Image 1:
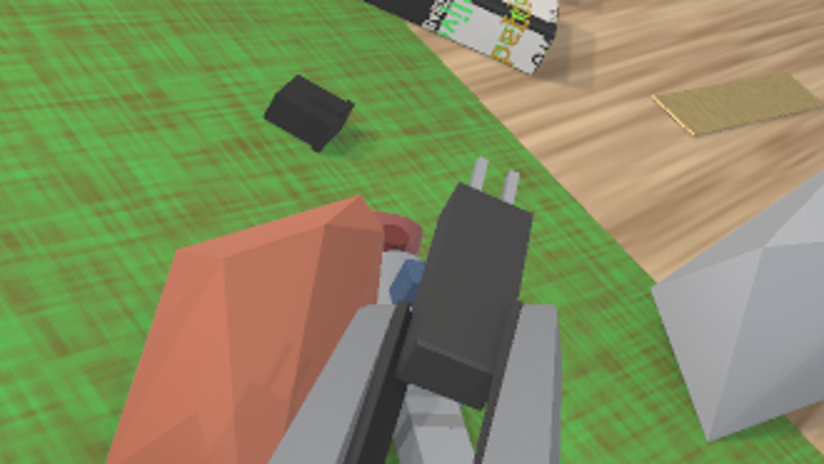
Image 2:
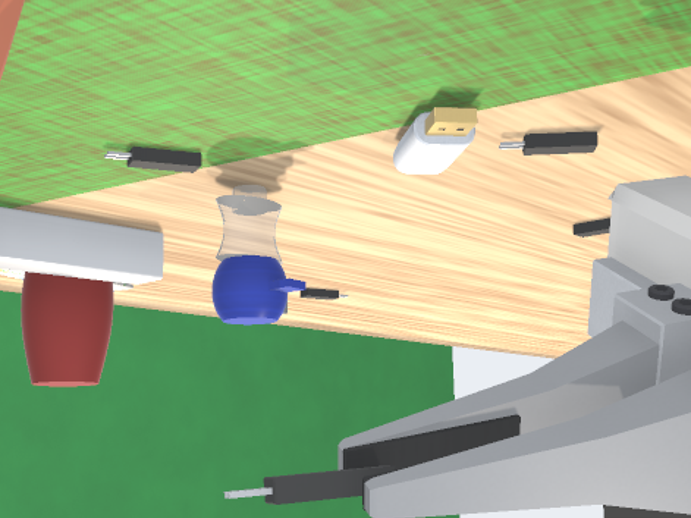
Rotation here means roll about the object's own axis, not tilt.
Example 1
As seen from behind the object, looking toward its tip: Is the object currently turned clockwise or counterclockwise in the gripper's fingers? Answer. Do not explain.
Clockwise

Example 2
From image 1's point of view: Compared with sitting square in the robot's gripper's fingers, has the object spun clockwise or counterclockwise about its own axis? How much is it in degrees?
Clockwise, 30°

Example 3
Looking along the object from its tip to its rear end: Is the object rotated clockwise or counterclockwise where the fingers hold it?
Counterclockwise

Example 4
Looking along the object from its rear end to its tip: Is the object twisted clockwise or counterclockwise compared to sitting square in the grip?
Clockwise
